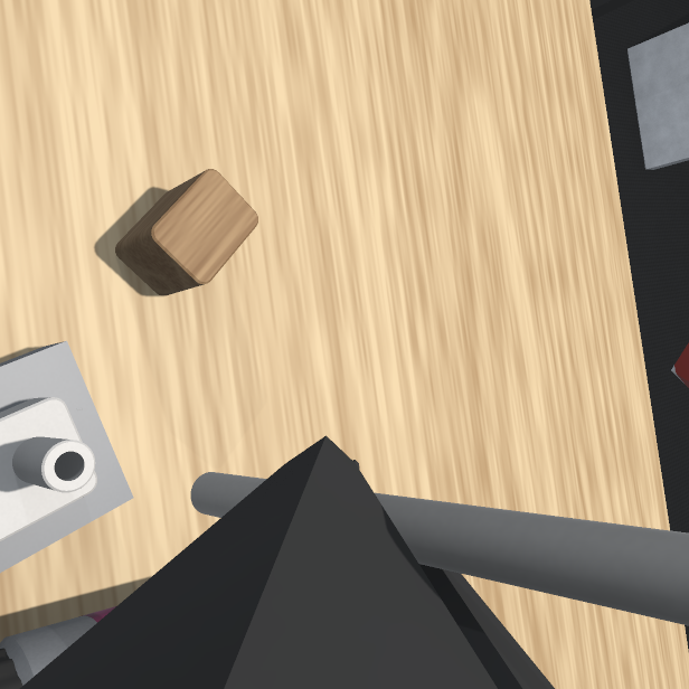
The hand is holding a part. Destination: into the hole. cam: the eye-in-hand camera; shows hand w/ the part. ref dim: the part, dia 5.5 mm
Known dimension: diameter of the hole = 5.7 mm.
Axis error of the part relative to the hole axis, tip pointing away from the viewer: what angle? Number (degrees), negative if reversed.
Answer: 0
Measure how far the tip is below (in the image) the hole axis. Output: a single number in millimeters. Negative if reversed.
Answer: 0.1
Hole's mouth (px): [69, 466]
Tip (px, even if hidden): [207, 492]
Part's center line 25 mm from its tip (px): [311, 511]
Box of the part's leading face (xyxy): [193, 477, 221, 507]
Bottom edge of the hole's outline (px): [65, 480]
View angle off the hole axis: 17°
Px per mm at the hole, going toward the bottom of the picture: 5.3
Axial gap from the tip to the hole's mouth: 60.2 mm
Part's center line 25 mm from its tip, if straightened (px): [312, 512]
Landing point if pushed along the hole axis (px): [69, 466]
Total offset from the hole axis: 0.1 mm
